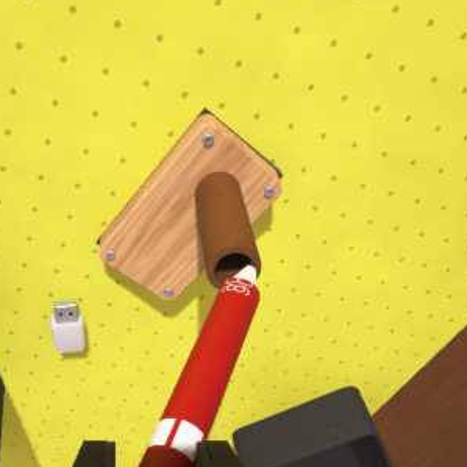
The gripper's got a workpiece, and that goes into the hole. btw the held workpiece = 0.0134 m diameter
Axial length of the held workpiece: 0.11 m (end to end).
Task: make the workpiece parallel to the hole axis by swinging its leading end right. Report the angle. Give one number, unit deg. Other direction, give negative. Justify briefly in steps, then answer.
Leading end at (252, 263)
50 mm back along its center line: (211, 363)
If it were straight, that would be at (279, 364)
The difference has a component of 66.3 px left
At about 3.58 px/mm, that's 66.3 / 3.58 = 18.5 mm
Its back end leans asin(18.5 / 50) = 22° that way, so its leading end points right
Answer: -22
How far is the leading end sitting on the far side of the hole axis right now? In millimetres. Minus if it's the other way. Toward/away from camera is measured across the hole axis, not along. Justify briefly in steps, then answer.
Leading end at (252, 263), hole at (233, 269)
Gap along the axis ≈ 3.5 mm
Pushed straight in, it lands at (251, 257)
Its miss has a component of 7.1 px closer to the camera
Scale that way ≈ 2.35 px/mm
Offset = 7.1 / 2.35 = 3.0 mm
Answer: -3.0
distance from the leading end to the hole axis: 7.5 mm
